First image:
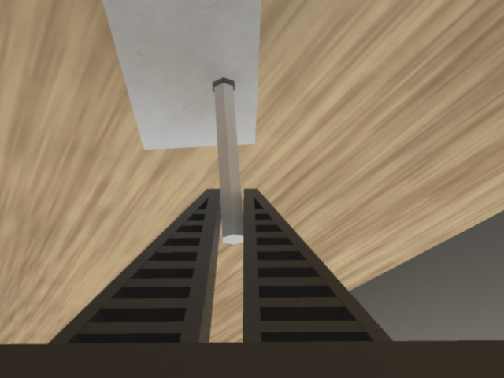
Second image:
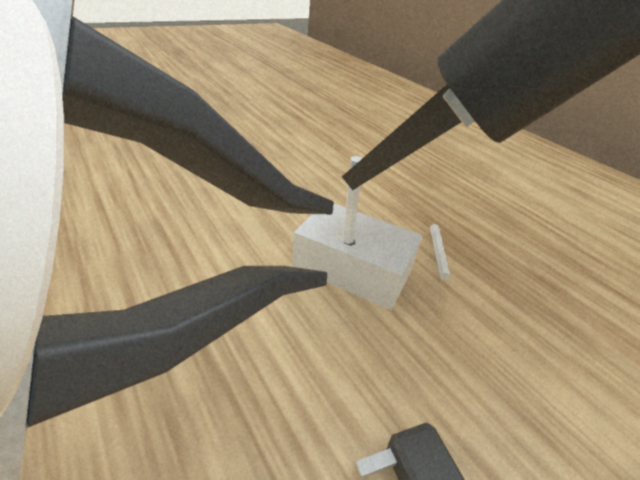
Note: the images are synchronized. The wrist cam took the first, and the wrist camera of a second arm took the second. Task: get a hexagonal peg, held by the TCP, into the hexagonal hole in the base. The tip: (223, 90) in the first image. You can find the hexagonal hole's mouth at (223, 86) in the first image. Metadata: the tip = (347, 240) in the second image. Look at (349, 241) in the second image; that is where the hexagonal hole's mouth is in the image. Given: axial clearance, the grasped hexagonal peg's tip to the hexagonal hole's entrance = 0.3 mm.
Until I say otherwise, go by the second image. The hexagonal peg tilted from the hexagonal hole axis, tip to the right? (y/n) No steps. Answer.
yes

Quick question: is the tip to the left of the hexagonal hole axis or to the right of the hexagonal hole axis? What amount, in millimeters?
1.5 mm left

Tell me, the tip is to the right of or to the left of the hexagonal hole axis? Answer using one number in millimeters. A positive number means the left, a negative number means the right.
1.5

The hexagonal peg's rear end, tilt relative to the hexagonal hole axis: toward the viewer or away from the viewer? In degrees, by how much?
1° away
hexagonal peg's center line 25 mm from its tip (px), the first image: (227, 145)
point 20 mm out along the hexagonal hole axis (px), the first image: (226, 128)
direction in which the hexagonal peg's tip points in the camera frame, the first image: [-0.07, -0.87, 0.49]
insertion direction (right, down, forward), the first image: [-0.07, -0.85, 0.52]
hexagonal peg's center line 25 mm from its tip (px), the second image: (351, 209)
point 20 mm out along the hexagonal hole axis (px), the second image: (353, 217)
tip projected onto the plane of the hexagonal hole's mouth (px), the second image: (347, 240)
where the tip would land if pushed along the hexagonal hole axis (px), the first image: (223, 89)

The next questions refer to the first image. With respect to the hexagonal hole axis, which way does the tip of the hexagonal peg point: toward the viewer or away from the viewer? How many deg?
2° toward

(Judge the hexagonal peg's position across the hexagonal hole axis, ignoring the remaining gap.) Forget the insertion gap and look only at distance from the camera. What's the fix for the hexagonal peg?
Move it toward the camera.

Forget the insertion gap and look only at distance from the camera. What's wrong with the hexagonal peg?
Too far from the camera.
